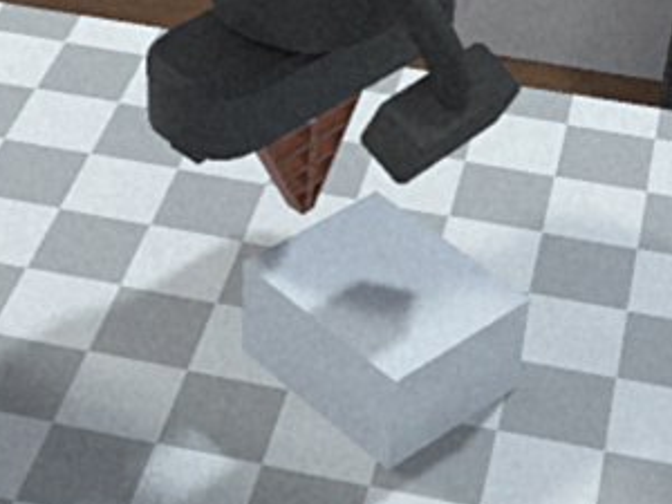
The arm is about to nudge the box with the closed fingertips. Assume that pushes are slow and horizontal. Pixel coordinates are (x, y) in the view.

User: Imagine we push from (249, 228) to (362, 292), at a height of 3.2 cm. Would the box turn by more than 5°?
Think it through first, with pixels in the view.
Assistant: In the view, it goes mostly right.
The center of mass is at (381, 325). Projected to the push's height, it's at (383, 304).
The push's line passes through the center of mass.
Pushing right, through the center of mass, slides it with almost no turn.
Answer: No.
